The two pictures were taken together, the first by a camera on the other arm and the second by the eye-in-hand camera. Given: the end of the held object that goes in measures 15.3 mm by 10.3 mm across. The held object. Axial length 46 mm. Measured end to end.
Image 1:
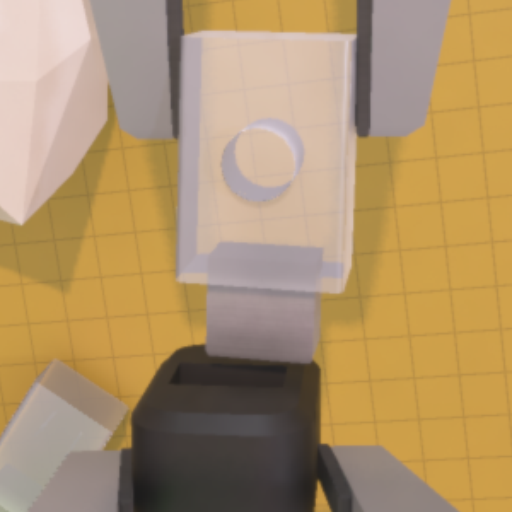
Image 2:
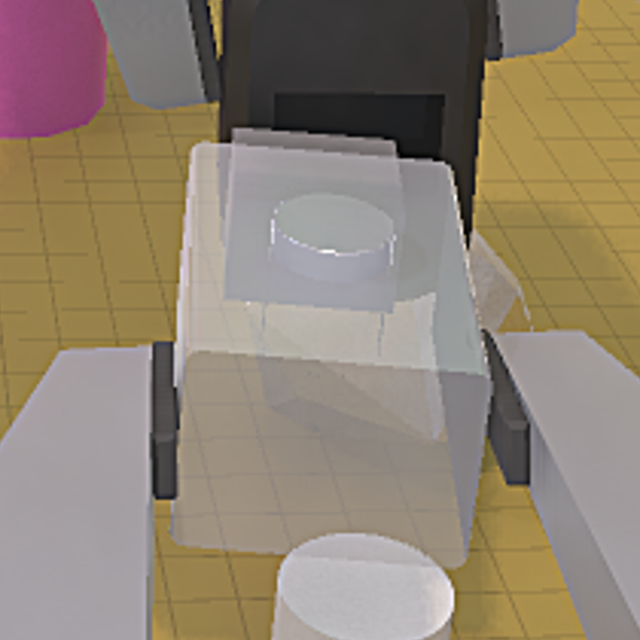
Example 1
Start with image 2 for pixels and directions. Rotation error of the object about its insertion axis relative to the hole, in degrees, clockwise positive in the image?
+3
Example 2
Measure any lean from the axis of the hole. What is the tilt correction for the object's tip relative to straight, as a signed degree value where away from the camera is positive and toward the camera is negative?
-3°
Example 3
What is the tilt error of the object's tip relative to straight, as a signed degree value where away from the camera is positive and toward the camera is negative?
+3°
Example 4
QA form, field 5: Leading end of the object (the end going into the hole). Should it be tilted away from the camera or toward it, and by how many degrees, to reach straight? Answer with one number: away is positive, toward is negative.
-3°
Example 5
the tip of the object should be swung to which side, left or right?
left
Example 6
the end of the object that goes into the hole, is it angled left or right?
right
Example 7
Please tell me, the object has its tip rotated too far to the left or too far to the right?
Too far to the right.
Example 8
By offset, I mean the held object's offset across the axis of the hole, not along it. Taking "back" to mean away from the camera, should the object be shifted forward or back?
forward
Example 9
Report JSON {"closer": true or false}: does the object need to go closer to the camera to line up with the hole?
{"closer": true}
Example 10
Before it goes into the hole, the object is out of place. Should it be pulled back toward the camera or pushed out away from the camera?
Pulled back
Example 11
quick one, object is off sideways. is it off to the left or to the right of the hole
to the left
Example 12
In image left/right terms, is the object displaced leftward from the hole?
Yes
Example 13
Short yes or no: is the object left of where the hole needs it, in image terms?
Yes
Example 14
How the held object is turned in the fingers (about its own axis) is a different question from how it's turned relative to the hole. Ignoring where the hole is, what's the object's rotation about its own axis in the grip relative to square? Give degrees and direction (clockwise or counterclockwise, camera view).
7° clockwise
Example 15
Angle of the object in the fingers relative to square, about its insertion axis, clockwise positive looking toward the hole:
+7°
